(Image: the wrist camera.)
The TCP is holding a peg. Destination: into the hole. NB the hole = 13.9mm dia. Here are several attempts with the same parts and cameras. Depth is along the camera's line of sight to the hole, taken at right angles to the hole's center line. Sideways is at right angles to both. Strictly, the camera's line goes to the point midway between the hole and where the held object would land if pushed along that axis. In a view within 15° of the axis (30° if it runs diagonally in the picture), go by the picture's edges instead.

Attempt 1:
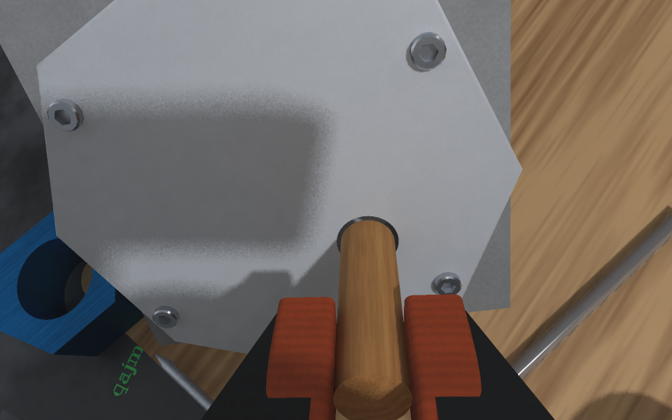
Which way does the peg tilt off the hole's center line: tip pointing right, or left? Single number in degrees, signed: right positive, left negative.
0.0
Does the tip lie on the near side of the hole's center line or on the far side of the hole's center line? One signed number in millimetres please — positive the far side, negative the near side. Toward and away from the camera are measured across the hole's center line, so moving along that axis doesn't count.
0.0
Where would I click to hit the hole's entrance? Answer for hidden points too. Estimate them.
(367, 242)

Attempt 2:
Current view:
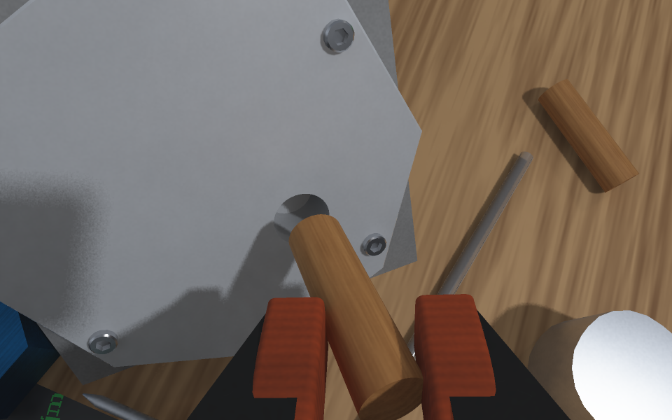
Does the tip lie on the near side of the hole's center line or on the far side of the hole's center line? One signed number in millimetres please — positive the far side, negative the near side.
-2.6
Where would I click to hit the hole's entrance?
(302, 219)

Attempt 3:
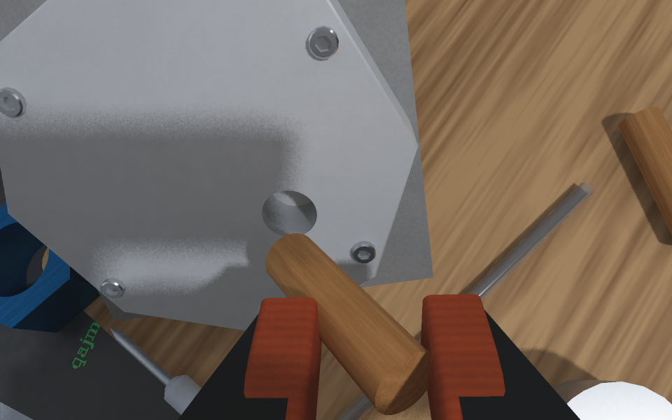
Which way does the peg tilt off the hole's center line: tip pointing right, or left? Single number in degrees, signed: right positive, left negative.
-29.9
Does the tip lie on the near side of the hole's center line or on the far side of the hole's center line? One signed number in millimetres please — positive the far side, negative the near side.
-0.5
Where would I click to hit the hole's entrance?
(289, 214)

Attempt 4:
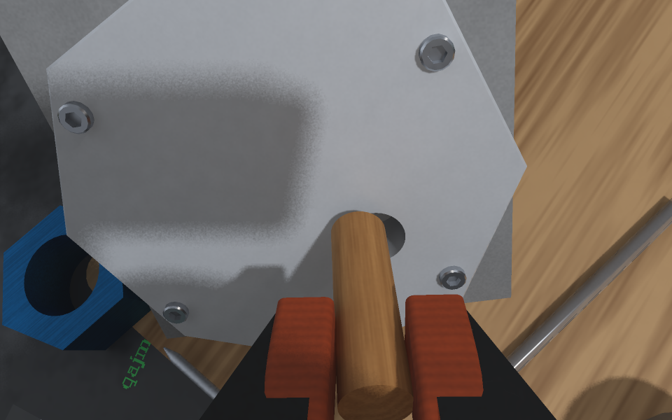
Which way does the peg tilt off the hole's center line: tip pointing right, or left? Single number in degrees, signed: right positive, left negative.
-2.4
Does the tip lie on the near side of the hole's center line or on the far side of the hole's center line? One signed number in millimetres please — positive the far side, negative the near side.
-3.7
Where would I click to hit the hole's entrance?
(375, 238)

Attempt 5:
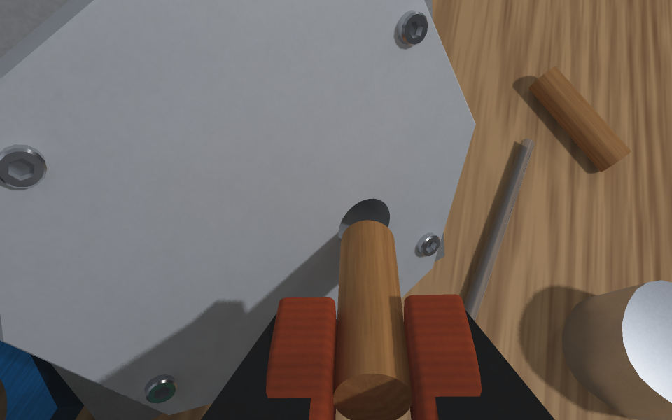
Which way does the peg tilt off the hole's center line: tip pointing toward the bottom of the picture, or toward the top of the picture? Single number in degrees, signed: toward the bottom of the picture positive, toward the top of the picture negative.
-24.6
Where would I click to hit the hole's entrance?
(364, 226)
